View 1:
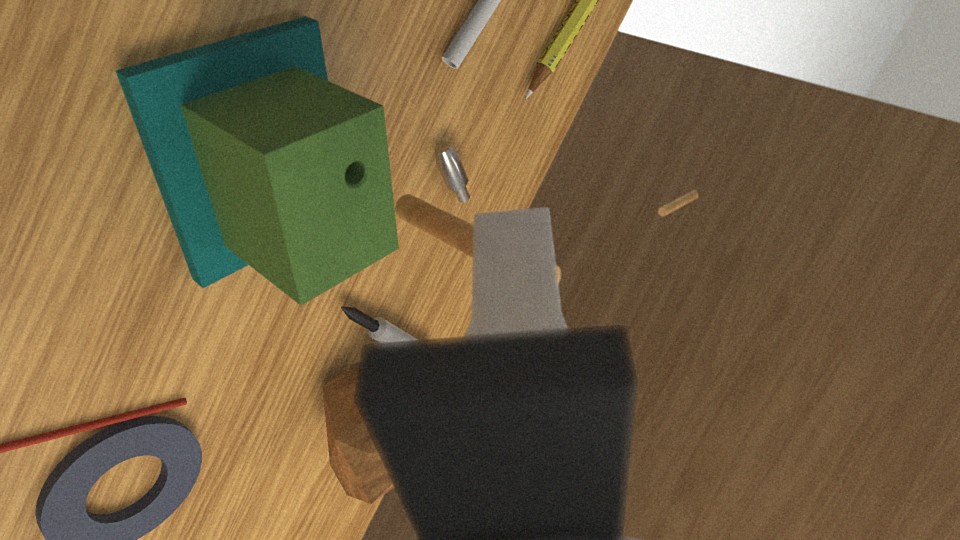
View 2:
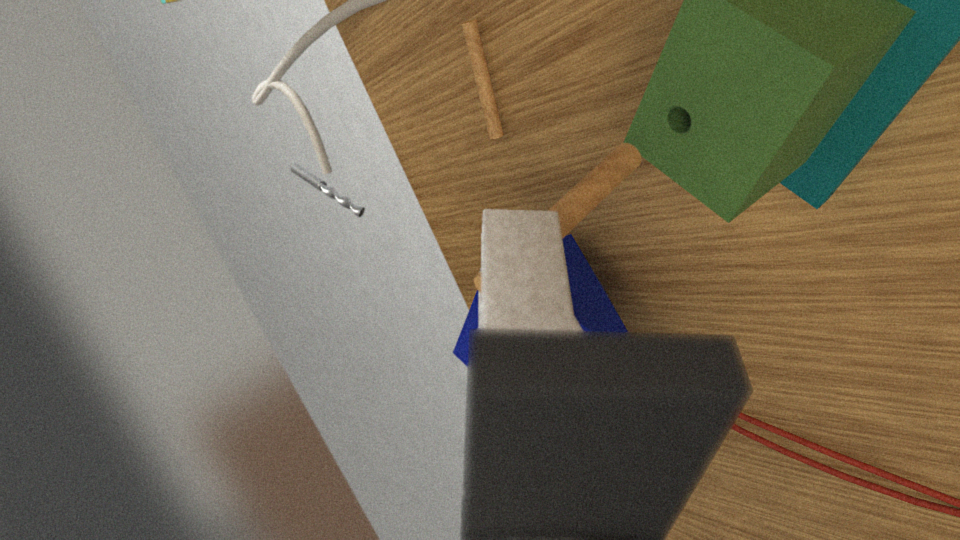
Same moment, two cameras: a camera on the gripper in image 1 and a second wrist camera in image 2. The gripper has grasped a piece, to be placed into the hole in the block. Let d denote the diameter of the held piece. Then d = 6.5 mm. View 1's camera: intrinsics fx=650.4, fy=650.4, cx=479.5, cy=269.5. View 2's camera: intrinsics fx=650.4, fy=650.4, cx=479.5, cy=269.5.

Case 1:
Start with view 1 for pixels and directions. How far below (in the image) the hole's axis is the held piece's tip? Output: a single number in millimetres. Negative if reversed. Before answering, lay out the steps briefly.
Tip at [406, 206], hole at [356, 173]
Gap along the axis ≈ 21.0 mm
Pushed straight in, it lands at [353, 177]
Its miss has a component of 4.5 px down in the image
Scale that way ≈ 3.78 px/mm
Offset = 4.5 / 3.78 = 1.2 mm
Final answer: 1.2

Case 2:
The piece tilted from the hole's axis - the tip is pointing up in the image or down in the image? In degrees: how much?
1° down

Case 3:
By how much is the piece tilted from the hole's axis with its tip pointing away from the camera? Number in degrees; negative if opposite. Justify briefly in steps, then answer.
If it were straight, the piece would be seen about 49° from end-on
It's seen about 39° from end-on
Its tail end leans 49 - 39 = 10° toward the camera, so its tip points away from the camera
Final answer: 10

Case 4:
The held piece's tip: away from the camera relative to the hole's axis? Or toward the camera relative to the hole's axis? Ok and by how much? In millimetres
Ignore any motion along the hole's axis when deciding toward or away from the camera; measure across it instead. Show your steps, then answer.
View 1: tip at [406, 206], hole at [356, 173]
View 2: tip at [629, 155], hole at [677, 121]
Let g be the gap along the axis, d the offset away from view 1's camera, and s the offset downward in view 1
s ≈ 1.2 mm
In view 1 it looks 14.2 mm out along the axis: 0.7 g + 0.72 d = 14.2
In view 2 it looks 0.9 mm across the axis (down is positive): -0.95 d + 0.31 s = 0.9
Solving: g = 20.9 mm, d = -0.6 mm
Final answer: 0.6 mm toward
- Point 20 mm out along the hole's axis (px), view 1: [406, 201]
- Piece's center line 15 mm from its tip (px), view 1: [442, 225]
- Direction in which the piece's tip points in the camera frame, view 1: [-0.64, -0.36, 0.68]
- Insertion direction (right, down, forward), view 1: [-0.73, -0.43, 0.54]
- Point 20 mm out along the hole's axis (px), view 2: [627, 151]
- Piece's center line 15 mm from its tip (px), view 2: [590, 191]
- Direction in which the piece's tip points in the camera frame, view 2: [0.67, -0.61, 0.41]
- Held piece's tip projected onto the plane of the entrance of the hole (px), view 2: [682, 122]

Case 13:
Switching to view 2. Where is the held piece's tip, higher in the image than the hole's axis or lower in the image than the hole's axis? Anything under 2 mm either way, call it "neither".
neither

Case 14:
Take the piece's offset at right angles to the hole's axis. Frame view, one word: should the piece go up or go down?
up
